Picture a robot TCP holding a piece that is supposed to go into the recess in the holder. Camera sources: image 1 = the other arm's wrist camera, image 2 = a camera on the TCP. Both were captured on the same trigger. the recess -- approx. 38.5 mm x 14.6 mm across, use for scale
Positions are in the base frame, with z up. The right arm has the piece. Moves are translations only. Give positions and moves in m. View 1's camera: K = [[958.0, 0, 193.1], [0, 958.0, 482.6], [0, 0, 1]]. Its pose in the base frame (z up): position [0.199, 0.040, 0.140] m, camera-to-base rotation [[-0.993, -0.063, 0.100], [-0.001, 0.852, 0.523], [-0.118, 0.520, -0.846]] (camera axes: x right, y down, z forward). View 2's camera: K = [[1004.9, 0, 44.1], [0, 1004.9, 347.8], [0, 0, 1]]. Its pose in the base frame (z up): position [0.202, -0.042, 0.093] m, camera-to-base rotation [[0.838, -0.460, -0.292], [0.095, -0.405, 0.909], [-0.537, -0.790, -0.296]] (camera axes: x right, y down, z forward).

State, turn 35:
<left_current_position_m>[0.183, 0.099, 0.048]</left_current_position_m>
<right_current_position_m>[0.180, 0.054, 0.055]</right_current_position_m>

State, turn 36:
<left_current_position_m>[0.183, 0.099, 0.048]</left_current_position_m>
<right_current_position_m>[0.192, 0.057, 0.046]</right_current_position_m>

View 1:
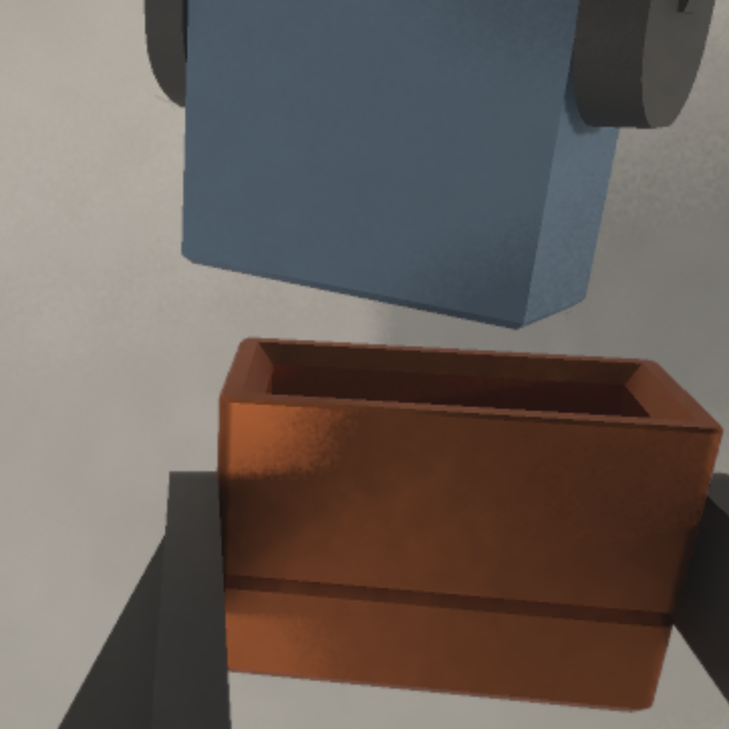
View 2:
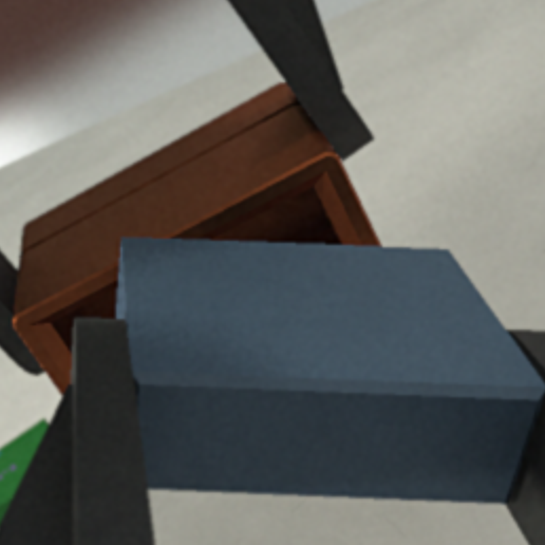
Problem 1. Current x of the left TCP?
0.183
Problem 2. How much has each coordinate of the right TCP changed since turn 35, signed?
[0.012, 0.003, -0.009]
